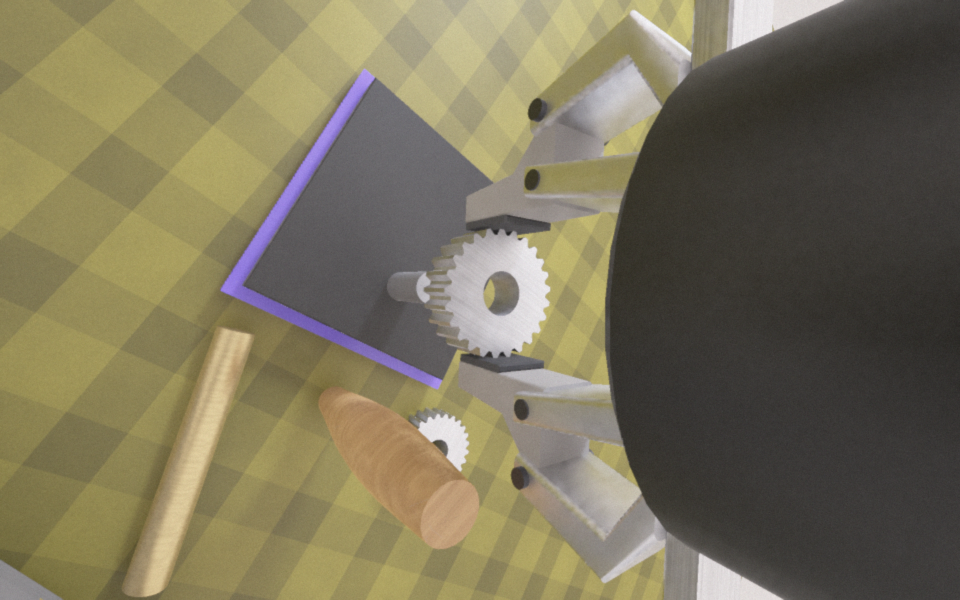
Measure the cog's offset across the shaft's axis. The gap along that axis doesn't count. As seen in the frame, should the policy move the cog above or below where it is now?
Above
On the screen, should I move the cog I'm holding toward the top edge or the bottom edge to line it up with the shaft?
top
